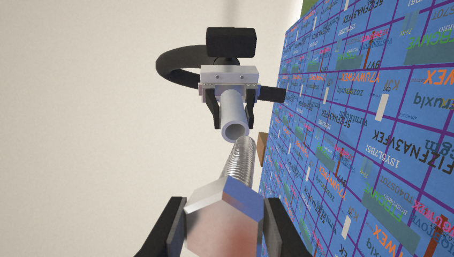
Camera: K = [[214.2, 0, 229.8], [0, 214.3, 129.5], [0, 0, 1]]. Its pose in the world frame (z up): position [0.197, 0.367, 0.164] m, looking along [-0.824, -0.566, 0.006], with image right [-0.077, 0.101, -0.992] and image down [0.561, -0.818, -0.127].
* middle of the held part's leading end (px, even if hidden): [245, 145]
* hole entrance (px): [235, 132]
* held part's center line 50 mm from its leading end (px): [239, 167]
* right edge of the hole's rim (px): [245, 130]
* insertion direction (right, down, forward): [-0.06, -0.57, 0.82]
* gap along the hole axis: 27.2 mm
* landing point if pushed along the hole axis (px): [242, 128]
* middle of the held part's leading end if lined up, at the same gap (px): [237, 149]
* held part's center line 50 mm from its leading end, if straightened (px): [253, 190]
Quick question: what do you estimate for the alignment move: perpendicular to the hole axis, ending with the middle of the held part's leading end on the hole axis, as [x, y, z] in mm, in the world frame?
[0.9, -4.8, 6.2]
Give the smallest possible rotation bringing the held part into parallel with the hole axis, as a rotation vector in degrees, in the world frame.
[-3, 14, -20]
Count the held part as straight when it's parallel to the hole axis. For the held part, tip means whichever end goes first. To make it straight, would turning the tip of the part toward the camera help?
Yes
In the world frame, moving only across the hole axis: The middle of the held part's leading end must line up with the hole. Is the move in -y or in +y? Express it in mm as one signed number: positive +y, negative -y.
-4.8
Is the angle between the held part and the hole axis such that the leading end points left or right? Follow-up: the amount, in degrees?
right, 8 degrees
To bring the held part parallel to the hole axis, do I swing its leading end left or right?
left
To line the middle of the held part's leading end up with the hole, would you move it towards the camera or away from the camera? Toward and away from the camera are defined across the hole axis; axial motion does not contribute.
away
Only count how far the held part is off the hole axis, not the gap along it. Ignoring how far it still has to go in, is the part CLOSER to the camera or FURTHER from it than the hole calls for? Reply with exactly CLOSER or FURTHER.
CLOSER
